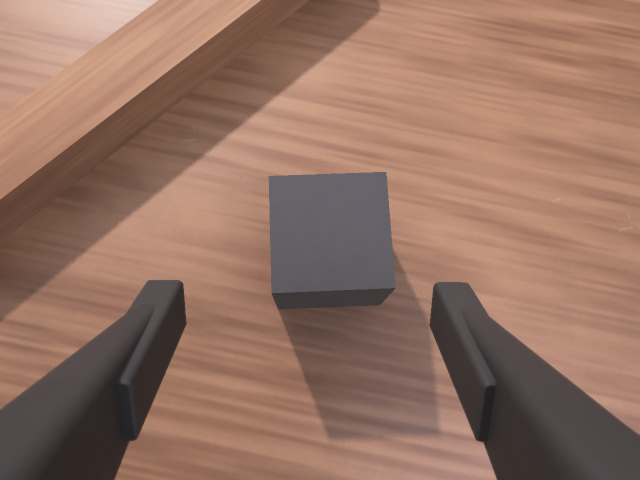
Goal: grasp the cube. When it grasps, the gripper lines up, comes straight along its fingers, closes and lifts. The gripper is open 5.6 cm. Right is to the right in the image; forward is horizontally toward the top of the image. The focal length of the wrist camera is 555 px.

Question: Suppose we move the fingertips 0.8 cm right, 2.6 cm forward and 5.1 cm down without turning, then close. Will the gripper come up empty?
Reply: No

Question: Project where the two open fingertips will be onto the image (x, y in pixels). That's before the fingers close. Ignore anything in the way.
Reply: (248, 246) and (418, 248)

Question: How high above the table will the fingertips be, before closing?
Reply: 1.9 cm

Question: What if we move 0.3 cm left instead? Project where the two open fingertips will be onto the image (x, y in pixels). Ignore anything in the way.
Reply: (173, 303) and (419, 305)

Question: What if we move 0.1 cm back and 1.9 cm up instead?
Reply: (164, 292) and (452, 294)

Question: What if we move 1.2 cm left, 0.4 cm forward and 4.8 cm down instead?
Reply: (180, 311) and (359, 312)
